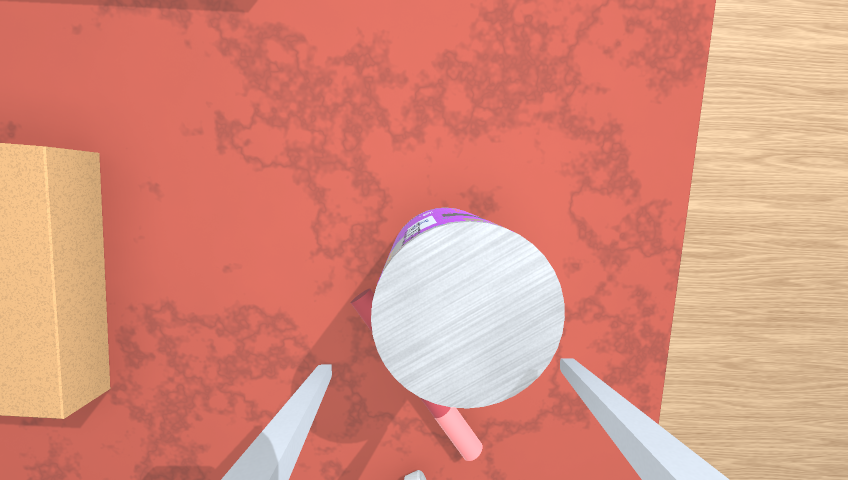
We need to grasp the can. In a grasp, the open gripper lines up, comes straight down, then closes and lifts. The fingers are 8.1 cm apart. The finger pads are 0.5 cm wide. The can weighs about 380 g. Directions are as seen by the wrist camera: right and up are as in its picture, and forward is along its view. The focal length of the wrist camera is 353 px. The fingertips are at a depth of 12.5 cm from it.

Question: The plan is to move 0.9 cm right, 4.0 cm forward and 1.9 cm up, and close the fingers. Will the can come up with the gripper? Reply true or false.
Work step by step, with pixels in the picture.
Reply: Open fingertips: [372, 298] and [546, 294]
Their height above the table: 8.0 cm
Way in: clear.
The fingers overlap it by 3.0 cm from their tips.
Width at the pads: 7.3 cm
Once gripped, the pads press on it head-on.
Weight: about 380 g
Center of mass: [453, 281], 0.2 cm horizontally from the middle of where it's gripped
The pads can hold that.
Answer: true

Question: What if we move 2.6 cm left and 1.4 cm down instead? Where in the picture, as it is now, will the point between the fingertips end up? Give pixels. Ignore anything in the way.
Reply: [372, 406]

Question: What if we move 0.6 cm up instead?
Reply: [446, 349]

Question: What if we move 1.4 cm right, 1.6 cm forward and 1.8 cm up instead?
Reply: [480, 307]

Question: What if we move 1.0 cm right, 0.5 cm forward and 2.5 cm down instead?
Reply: [472, 430]

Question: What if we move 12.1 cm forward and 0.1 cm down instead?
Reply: [435, 305]

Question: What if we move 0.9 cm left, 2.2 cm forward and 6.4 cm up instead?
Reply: [422, 193]

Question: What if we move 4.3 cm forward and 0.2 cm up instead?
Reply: [440, 328]
